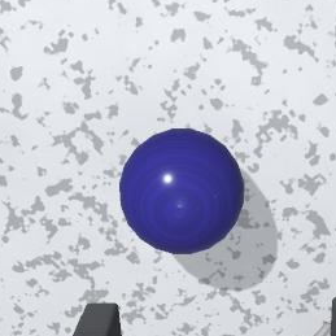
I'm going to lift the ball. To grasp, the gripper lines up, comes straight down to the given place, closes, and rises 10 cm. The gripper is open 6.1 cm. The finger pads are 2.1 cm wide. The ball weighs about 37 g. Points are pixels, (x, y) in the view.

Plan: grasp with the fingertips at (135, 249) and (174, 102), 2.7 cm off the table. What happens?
It's held firmly, and lifts cleanly.
